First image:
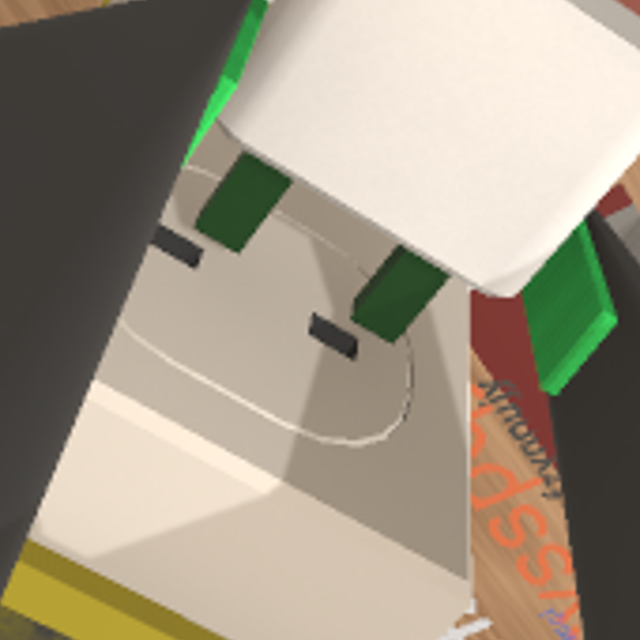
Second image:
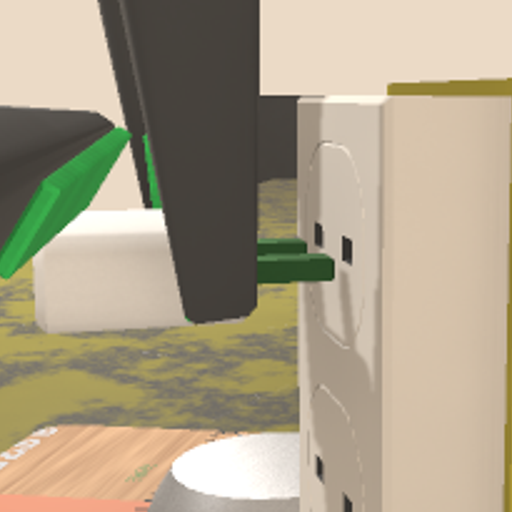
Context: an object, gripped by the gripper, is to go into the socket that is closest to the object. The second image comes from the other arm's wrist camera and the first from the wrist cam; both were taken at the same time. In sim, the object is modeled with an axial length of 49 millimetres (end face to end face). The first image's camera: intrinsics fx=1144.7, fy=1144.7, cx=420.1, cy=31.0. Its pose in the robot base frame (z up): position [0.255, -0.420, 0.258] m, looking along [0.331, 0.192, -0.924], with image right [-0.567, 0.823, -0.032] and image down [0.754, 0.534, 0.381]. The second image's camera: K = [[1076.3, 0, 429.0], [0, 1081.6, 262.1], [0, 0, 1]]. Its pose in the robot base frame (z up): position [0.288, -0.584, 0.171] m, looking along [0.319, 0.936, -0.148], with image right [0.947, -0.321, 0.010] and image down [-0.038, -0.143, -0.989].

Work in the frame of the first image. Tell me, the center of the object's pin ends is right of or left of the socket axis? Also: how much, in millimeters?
right, 2.9 mm

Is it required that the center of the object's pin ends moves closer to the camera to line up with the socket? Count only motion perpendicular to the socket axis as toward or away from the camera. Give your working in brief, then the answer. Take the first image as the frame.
The first image: tip at [295, 280], socket at [255, 291]
The second image: tip at [317, 257], socket at [332, 242]
Let g be the gap along the axis, d the offset away from the first image's camera, and s the offset to the right in the first image
s ≈ 2.9 mm
In the first image it looks 3.9 mm out along the axis: 0.83 g + 0.56 d - 0.01 s = 3.9
In the second image it looks 2.8 mm across the axis (down is positive): 0.93 d - 0.37 s = 2.8
Solving: g = 1.9 mm, d = 4.2 mm
Answer: yes
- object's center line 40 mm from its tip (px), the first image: [489, 30]
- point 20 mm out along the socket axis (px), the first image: [348, 170]
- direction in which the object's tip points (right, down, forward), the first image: [-0.57, 0.75, 0.33]
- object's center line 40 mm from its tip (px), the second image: [92, 266]
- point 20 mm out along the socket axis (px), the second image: [222, 246]
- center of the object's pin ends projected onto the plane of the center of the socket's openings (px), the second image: [327, 257]
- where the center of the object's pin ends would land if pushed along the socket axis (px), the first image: [287, 290]

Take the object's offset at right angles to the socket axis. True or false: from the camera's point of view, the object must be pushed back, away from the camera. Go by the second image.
False

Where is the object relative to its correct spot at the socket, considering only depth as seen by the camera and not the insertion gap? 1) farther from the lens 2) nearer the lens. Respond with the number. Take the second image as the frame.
1
